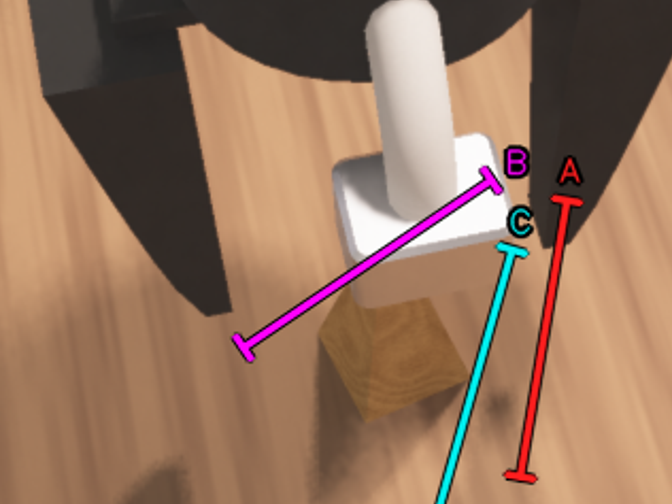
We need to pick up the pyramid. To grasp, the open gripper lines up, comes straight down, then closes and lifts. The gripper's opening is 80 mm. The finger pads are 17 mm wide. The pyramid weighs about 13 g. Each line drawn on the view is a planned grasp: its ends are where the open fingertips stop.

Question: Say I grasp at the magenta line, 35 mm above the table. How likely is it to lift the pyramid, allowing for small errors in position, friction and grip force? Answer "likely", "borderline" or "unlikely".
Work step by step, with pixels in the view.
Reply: Open fingertips: (243, 347) and (491, 180)
Way in: clear.
The fingers overlap it by 20 mm from their tips.
Width at the pads: 15 mm
Once gripped, the pads press on it about 15° from head-on.
Weight: about 13 g
Center of mass: (391, 323), 4 mm horizontally from the middle of where it's gripped
The pads can hold that.
Answer: likely
